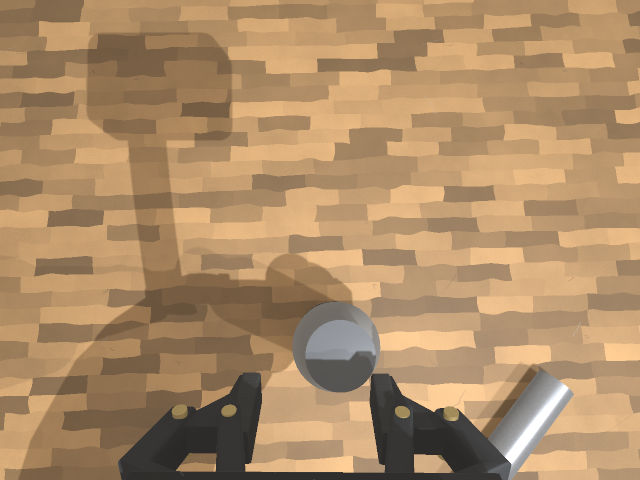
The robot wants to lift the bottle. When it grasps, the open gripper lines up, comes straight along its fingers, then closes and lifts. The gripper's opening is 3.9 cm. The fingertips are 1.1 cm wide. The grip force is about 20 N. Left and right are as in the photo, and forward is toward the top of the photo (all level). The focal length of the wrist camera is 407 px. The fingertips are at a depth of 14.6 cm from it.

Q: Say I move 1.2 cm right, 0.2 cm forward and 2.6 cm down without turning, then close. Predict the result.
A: It's held firmly, and lifts cleanly.
